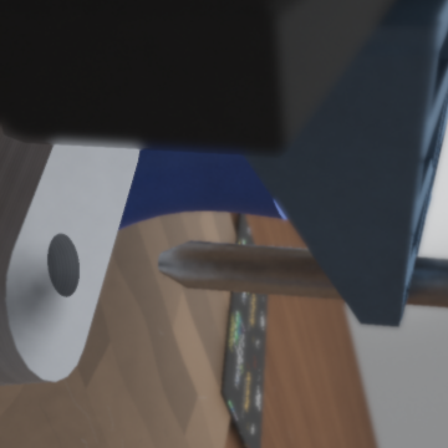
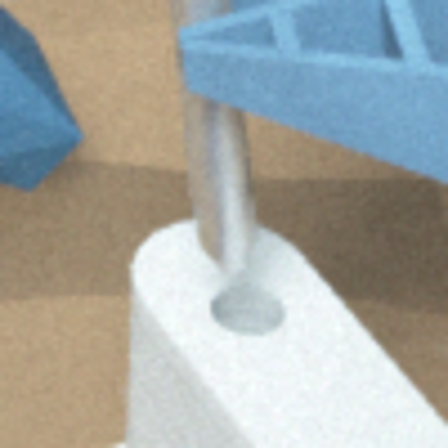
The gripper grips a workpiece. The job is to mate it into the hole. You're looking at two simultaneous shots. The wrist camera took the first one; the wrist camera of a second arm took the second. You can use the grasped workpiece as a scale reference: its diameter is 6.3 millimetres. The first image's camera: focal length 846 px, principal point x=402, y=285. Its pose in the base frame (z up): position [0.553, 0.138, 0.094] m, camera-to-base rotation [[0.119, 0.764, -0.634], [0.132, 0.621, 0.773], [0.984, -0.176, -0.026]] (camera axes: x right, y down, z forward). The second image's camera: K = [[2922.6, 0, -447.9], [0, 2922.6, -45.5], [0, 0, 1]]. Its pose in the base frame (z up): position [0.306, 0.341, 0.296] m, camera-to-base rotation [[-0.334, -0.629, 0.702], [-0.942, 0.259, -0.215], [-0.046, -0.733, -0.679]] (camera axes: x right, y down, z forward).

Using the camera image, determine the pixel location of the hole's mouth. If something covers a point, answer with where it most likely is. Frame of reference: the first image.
x=64, y=265
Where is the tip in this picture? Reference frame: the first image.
x=162, y=262
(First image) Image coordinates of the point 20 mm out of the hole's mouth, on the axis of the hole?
x=218, y=251
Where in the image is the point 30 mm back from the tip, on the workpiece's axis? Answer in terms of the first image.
x=389, y=279
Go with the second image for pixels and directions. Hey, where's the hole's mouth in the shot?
x=247, y=310
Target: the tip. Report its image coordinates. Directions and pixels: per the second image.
x=230, y=266
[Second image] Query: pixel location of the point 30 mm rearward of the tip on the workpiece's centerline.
x=203, y=28
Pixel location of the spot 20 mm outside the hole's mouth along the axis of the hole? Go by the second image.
x=257, y=170
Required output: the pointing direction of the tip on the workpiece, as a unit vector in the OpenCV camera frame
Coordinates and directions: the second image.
[0.20, 0.85, 0.49]
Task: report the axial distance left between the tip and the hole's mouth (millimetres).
10.6 mm
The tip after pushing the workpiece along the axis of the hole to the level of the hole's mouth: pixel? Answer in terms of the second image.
x=225, y=339
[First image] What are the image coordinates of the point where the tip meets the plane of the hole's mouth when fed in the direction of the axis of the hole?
x=84, y=269
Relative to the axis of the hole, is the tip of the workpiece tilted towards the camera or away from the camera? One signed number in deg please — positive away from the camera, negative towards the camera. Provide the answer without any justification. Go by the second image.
-4.1
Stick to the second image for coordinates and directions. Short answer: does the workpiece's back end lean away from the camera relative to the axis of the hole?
yes
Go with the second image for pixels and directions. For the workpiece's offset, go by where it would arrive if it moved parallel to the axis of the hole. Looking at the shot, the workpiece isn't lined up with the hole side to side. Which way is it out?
Left
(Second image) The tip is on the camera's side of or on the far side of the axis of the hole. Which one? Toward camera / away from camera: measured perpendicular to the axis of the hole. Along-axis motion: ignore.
camera's side
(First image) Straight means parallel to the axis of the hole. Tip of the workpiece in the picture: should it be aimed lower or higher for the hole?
lower
